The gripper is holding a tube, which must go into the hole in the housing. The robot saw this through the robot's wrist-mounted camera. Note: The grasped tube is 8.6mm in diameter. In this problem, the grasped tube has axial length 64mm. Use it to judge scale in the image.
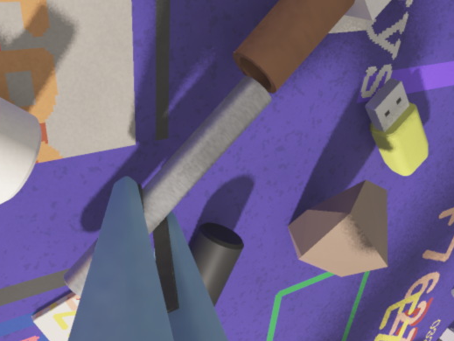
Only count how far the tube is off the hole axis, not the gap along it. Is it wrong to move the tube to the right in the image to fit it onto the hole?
Yes
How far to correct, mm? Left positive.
3.1 mm
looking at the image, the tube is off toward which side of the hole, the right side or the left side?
the right side
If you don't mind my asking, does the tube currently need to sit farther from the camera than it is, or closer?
closer
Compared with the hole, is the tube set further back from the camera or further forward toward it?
Further back
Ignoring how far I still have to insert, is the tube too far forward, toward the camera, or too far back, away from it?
It's too far back.
